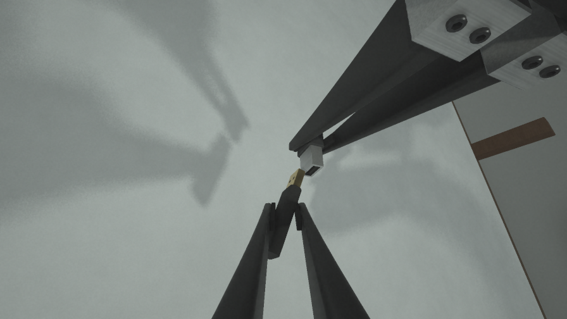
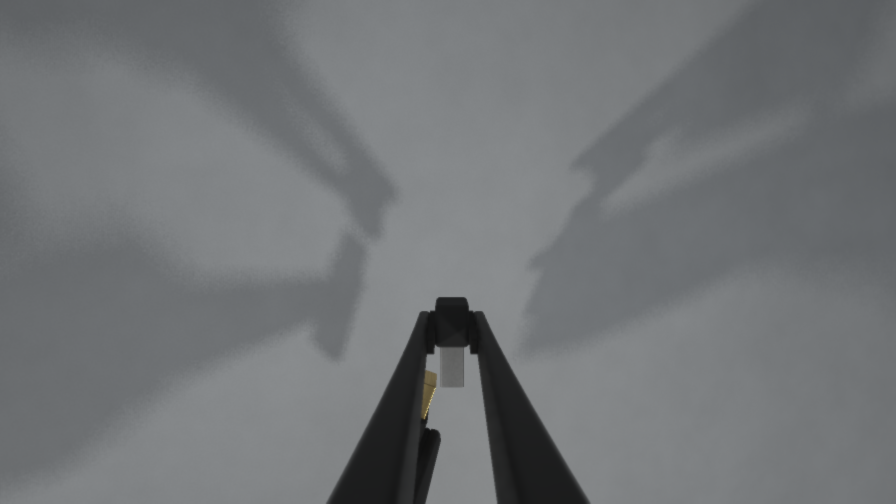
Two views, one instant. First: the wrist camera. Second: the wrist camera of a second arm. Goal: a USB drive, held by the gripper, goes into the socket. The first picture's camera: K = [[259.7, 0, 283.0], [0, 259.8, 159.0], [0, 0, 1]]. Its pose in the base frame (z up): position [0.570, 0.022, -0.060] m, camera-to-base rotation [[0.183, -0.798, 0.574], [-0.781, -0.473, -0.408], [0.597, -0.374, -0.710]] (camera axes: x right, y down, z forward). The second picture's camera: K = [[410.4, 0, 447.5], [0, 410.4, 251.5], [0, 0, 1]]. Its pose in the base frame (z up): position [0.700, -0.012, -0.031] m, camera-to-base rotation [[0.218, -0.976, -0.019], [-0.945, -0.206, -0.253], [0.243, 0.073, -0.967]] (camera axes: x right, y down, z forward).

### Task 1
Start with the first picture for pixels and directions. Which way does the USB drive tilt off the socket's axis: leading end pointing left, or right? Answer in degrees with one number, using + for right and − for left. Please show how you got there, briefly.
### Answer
Leading end at (297, 173)
30 mm back along its center line: (281, 219)
If it were straight, that would be at (300, 223)
The difference has a component of 17.9 px left
At about 1.88 px/mm, that's 17.9 / 1.88 = 9.5 mm
Its rear end leans asin(9.5 / 30) = 18° that way, so its leading end points right
Answer: 18

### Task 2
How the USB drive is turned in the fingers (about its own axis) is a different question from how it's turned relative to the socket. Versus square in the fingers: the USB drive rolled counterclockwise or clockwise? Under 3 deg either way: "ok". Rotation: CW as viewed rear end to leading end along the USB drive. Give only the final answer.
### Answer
clockwise

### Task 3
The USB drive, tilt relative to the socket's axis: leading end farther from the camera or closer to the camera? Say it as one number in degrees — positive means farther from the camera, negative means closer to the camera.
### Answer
7

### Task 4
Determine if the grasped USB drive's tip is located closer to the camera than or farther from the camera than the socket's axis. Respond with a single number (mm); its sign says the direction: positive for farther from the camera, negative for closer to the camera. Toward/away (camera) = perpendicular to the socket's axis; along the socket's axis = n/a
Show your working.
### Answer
The first picture: leading end at (297, 173), socket at (311, 170)
The second picture: leading end at (430, 378), socket at (451, 379)
Let g be the gap along the axis, d the offset away from the first picture's camera, and s the offset to the right in the first picture
s ≈ -8.3 mm
In the first picture it looks 1.0 mm out along the axis: 0.89 g + 0.46 d + 0.01 s = 1.0
In the second picture it looks -0.3 mm out along the axis: 0.94 g - 0.29 d + 0.15 s = -0.3
Solving: g = 1.1 mm, d = 0.3 mm
Answer: 0.3
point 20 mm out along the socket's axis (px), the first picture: (314, 203)
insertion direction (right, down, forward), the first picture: [-0.01, -0.87, 0.50]
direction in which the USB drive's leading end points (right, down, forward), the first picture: [0.32, -0.77, 0.55]
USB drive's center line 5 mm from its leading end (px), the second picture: (426, 391)
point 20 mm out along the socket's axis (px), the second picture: (451, 437)
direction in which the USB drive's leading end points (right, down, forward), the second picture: [0.34, -0.94, -0.08]
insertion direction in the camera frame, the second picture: [0.00, -1.00, -0.04]
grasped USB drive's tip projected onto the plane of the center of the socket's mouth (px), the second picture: (430, 374)
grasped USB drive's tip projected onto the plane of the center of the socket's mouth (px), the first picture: (297, 171)
